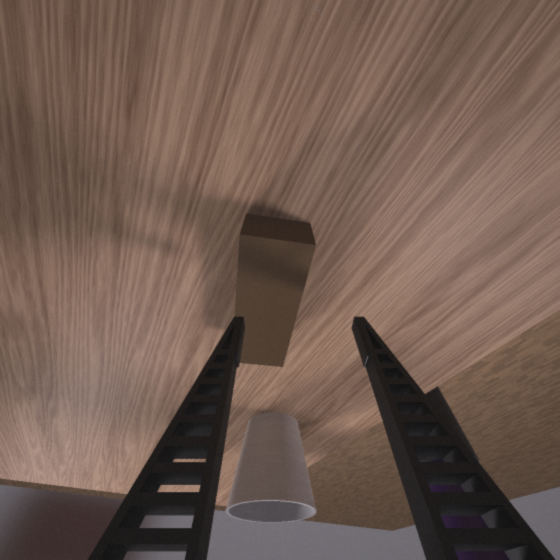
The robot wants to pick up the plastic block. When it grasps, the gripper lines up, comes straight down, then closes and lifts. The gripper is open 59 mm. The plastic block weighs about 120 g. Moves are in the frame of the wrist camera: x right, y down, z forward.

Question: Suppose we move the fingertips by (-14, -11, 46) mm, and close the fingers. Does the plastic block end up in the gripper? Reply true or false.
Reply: true

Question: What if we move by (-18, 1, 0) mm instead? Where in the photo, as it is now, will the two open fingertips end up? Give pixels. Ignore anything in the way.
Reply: (212, 323) and (319, 323)

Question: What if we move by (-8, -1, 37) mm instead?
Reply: (240, 311) and (324, 311)
